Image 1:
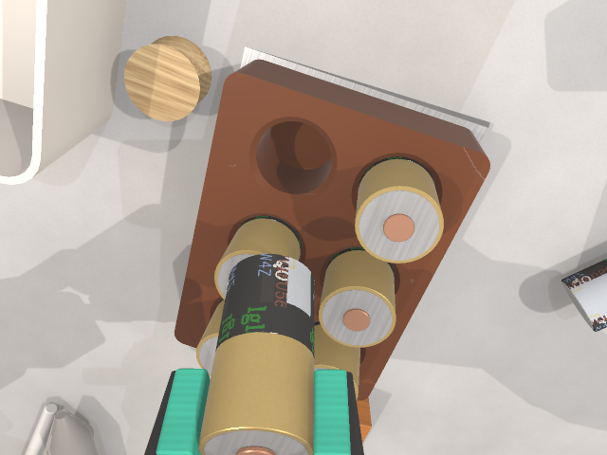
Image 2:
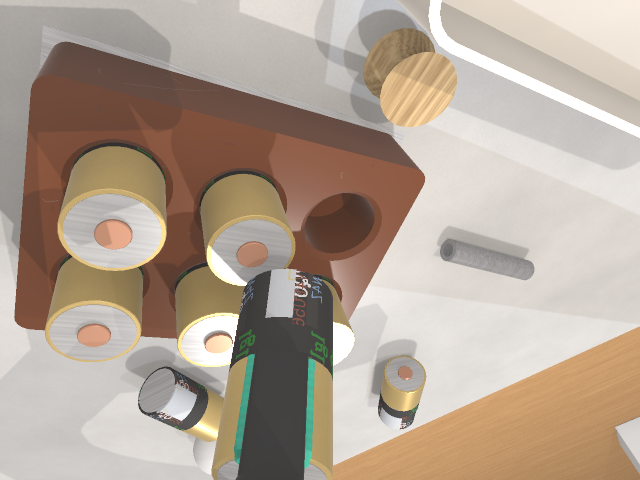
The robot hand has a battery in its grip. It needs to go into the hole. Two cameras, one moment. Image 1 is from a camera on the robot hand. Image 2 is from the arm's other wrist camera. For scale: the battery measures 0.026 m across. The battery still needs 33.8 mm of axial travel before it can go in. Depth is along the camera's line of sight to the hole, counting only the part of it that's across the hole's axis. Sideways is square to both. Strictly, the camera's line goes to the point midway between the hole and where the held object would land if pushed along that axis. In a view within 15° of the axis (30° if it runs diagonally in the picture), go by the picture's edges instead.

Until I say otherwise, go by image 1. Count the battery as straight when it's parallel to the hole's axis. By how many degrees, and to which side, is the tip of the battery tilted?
12° to the left

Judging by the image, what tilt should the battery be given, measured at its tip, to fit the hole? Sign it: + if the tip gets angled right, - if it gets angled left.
12°

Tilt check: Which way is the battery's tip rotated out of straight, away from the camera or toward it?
The tip is rotated 12° toward the camera.

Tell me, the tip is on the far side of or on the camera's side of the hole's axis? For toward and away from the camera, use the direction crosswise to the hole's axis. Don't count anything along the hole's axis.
Far side

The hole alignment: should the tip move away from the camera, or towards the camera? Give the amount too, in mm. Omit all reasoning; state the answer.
25 mm towards
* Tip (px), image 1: (271, 282)
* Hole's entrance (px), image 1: (292, 161)
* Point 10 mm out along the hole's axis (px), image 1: (287, 171)
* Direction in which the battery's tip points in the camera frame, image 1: [0.02, -0.68, 0.73]
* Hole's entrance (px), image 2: (341, 227)
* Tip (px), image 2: (288, 298)
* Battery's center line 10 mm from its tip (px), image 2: (285, 326)
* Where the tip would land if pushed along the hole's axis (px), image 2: (267, 230)
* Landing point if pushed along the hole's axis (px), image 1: (290, 230)
